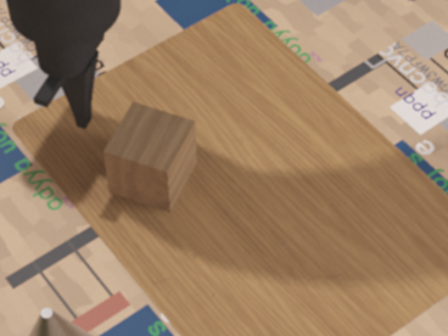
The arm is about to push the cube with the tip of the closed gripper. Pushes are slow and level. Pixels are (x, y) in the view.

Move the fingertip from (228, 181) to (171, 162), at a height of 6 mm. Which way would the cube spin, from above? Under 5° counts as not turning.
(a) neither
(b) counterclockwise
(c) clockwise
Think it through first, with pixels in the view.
In the view, it goes mostly left.
The center of mass is at (151, 157). Projected to the push's height, it's at (153, 171).
The push's line passes above the center of mass.
Pushing left, above the center of mass, turns it counterclockwise.
Answer: b
